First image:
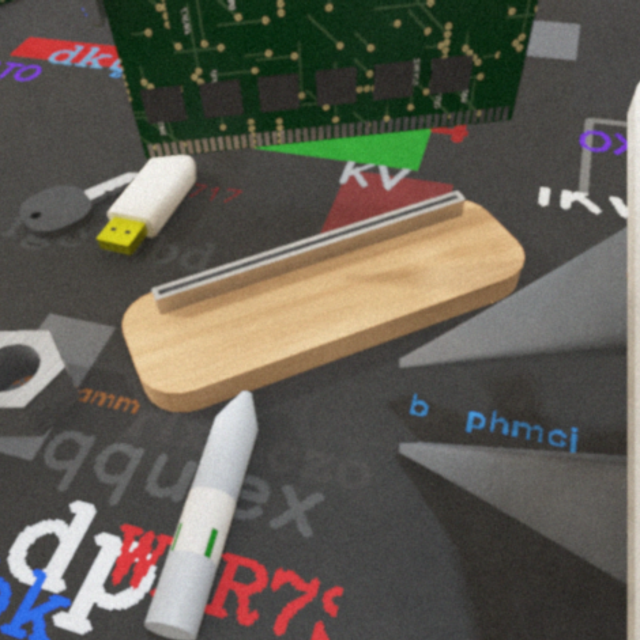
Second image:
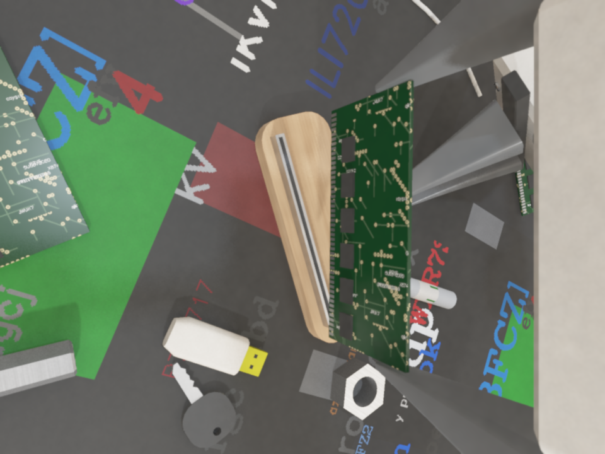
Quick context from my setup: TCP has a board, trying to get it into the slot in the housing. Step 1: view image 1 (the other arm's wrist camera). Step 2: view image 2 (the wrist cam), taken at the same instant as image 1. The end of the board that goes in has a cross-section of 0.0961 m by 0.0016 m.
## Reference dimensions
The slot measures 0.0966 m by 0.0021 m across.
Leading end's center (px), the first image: (328, 138)
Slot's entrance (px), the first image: (315, 242)
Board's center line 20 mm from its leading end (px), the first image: (327, 60)
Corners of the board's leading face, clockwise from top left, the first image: (155, 155), (500, 118), (502, 121), (155, 158)
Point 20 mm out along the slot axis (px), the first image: (313, 183)
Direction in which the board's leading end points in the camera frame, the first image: [0.06, 0.59, 0.80]
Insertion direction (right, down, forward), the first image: [0.05, 0.59, 0.81]
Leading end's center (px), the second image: (331, 224)
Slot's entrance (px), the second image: (307, 233)
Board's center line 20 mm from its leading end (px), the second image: (358, 225)
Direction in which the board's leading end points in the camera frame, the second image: [-0.47, -0.02, 0.88]
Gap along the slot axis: 30 mm
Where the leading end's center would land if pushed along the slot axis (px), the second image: (298, 224)
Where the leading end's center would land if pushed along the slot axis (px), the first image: (329, 229)
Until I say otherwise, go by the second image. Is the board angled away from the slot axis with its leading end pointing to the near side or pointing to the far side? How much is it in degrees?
0°
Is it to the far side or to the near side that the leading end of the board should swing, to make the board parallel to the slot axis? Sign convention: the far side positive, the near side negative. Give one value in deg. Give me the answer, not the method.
0
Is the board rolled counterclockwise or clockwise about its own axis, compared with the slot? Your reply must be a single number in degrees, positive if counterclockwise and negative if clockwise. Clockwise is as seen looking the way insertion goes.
-18
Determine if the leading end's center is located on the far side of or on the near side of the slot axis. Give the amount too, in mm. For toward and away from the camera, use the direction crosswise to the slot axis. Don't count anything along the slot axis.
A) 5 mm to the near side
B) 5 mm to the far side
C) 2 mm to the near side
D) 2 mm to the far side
A
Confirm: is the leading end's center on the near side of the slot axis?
Yes
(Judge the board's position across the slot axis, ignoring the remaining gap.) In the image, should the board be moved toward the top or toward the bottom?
Bottom
